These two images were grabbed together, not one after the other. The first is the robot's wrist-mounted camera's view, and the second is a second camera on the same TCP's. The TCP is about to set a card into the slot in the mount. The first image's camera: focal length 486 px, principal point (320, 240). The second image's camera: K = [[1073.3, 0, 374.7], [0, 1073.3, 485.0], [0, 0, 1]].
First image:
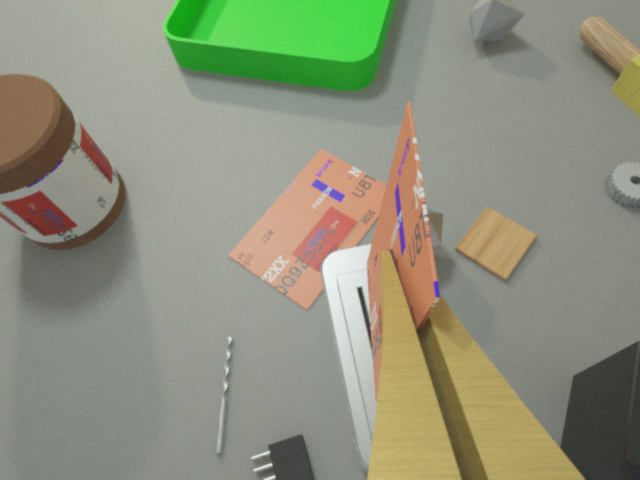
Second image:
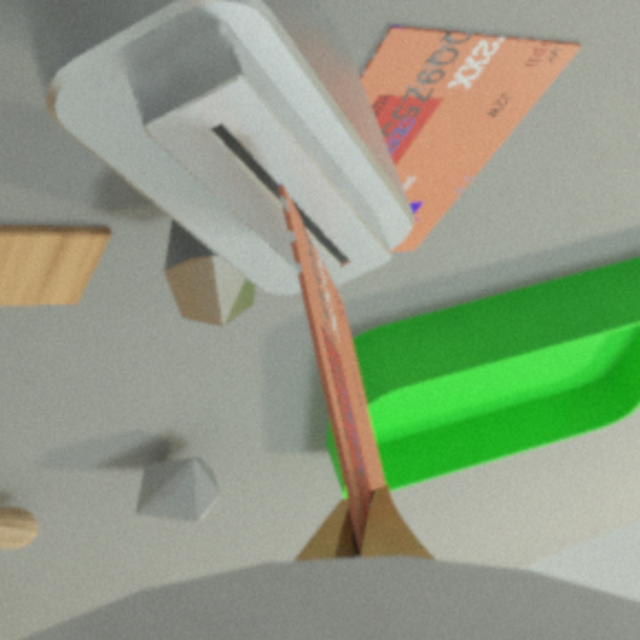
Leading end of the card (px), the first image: (371, 327)
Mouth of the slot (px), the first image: (375, 354)
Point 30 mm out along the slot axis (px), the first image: (377, 330)
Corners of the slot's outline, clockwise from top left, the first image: (357, 289), (361, 288), (395, 428), (390, 429)
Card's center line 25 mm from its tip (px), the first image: (381, 299)
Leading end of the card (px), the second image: (314, 250)
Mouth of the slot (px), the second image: (289, 205)
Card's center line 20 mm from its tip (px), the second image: (338, 357)
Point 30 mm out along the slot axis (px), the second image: (345, 362)
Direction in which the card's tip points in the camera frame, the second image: [-0.22, -0.96, 0.19]
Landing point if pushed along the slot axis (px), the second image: (306, 228)
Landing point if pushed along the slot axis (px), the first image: (371, 331)
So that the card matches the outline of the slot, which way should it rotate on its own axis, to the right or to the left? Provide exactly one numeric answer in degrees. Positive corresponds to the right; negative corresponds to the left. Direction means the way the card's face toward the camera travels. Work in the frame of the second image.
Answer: -10
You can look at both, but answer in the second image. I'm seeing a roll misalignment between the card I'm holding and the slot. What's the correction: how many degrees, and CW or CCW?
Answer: 10° CCW
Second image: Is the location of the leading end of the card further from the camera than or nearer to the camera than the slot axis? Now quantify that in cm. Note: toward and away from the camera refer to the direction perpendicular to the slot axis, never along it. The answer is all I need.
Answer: 0.88 cm further
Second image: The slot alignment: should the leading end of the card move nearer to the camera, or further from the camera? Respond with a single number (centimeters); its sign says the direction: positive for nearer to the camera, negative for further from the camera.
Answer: 0.88
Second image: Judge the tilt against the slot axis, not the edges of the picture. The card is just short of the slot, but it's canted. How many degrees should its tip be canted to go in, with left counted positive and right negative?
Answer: +6°
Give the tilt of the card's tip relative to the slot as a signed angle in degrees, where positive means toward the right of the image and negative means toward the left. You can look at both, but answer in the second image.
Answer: +6°
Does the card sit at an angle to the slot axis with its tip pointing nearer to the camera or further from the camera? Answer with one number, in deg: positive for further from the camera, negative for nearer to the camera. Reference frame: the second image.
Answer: -4
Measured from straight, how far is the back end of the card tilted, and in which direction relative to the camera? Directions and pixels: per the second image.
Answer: 4°, away from the camera
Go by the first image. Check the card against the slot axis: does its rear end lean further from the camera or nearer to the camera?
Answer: Further
